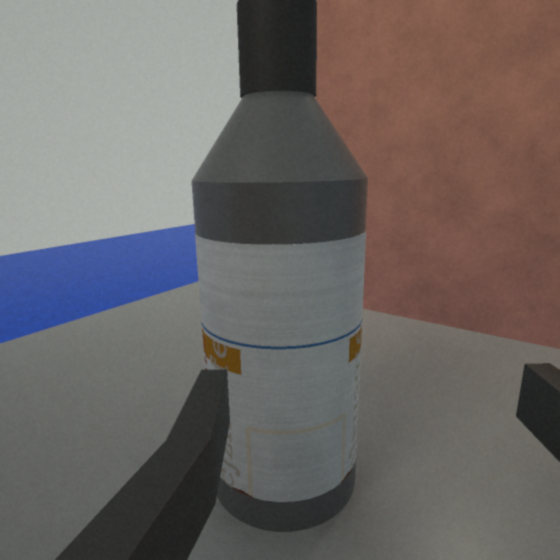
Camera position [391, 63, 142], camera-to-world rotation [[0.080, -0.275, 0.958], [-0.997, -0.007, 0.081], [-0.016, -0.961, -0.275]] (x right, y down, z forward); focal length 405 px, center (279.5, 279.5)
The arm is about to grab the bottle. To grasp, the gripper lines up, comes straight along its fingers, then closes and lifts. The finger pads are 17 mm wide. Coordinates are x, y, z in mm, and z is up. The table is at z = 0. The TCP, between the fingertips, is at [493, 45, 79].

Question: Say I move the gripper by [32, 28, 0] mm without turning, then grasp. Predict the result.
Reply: It slips out as the fingers close.

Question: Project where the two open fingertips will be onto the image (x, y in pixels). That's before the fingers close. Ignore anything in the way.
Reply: [170, 345] and [396, 341]

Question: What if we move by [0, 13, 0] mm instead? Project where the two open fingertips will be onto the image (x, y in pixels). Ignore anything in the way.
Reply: [183, 394] and [472, 389]

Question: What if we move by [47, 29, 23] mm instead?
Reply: [174, 273] and [389, 269]

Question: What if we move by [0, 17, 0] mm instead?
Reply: [170, 394] and [458, 389]

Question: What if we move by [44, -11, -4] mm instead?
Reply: [280, 343] and [493, 339]
